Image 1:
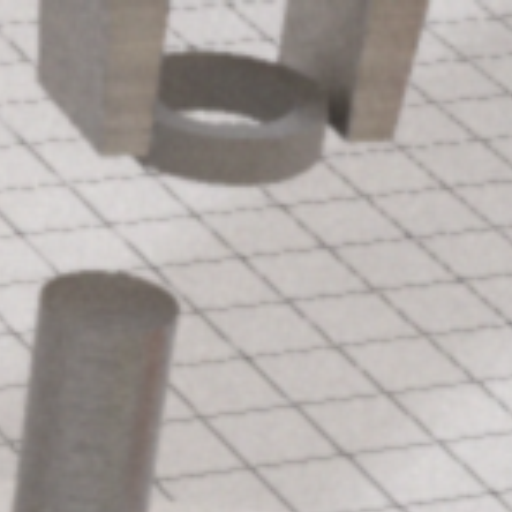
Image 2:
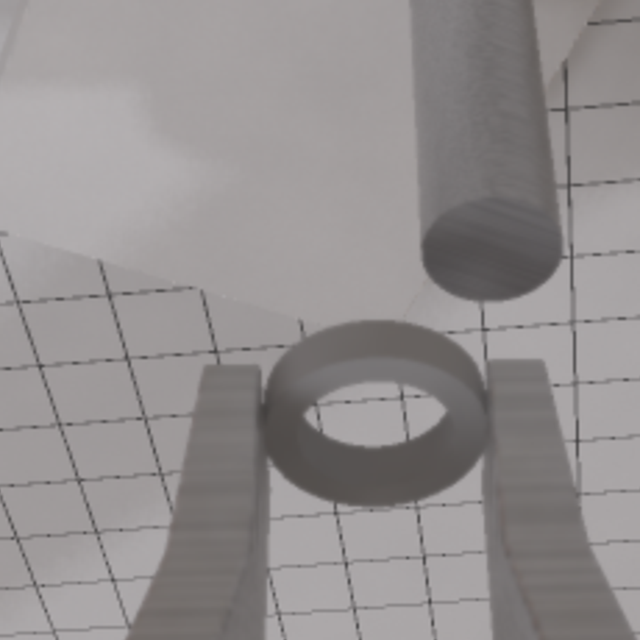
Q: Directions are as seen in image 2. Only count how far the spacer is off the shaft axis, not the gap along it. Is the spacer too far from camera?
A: Yes
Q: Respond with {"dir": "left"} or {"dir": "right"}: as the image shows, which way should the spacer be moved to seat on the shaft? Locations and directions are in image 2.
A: {"dir": "right"}
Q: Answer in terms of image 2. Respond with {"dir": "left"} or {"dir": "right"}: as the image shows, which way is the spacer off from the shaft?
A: {"dir": "left"}
